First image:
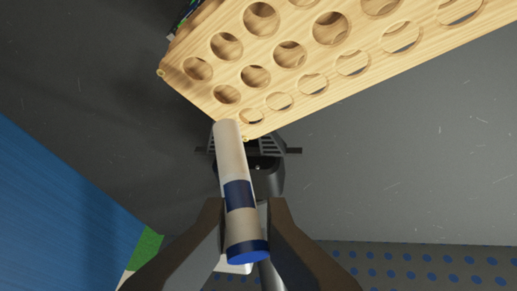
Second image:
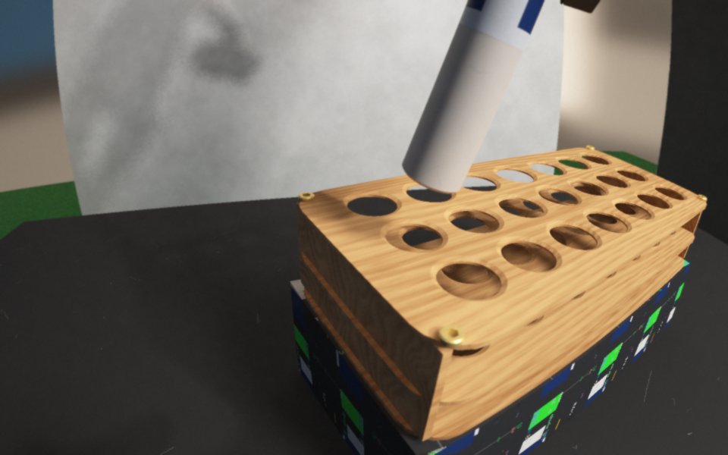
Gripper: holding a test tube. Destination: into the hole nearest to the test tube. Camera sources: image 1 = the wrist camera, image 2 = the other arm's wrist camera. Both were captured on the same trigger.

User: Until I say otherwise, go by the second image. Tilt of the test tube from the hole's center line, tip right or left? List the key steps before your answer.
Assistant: Tip at (430, 178)
50 mm back along its center line: (498, 18)
If it were straight, that would be at (444, 4)
The difference has a component of 55.2 px right
At about 3.78 px/mm, that's 55.2 / 3.78 = 14.6 mm
Its back end leans asin(14.6 / 50) = 17° that way, so its tip points left
Answer: Left
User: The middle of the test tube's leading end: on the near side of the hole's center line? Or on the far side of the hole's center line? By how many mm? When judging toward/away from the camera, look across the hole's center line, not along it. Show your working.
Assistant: The second image: tip at (430, 178), hole at (414, 234)
The first image: tip at (225, 126), hole at (225, 95)
Let g be the gap along the axis, d the offset away from the second image's camera, and s the offset to the right in the second image
s ≈ 3.1 mm
In the second image it looks 17.0 mm out along the axis: 0.88 g + 0.48 d - 0.01 s = 17.0
In the first image it looks 20.8 mm out along the axis: 0.69 g - 0.69 d - 0.2 s = 20.8
Solving: g = 23.5 mm, d = -7.6 mm
Answer: Near side, 7.6 mm
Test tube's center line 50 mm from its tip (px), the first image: (236, 188)
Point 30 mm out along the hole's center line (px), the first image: (218, 126)
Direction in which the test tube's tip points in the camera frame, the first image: [-0.19, -0.79, 0.59]
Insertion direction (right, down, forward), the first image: [0.10, -0.80, 0.60]
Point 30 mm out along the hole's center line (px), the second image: (422, 149)
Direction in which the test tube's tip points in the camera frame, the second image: [-0.32, 0.81, 0.50]
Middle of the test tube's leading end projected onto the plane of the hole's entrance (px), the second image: (422, 246)
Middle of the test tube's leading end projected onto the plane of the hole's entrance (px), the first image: (230, 103)
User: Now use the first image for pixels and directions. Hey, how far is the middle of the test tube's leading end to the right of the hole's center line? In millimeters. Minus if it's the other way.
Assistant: 4.9
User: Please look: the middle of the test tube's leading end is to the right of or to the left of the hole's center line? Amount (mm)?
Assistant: Right, 4.9 mm
